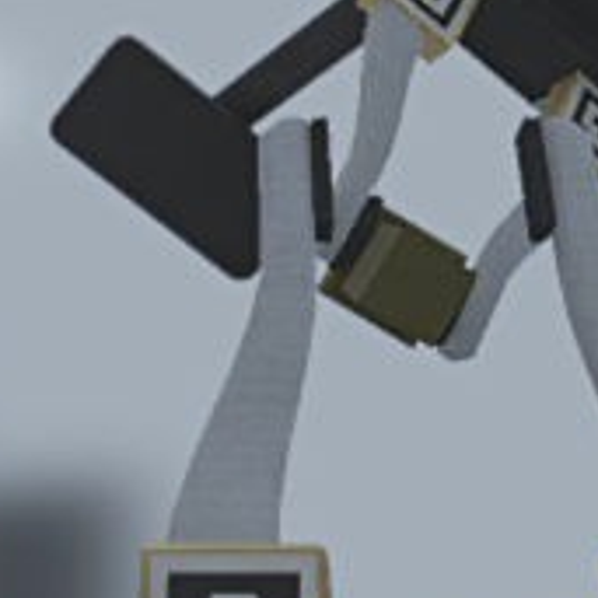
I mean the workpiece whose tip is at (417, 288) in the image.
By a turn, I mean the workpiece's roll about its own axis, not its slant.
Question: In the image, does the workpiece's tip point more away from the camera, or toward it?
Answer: Toward
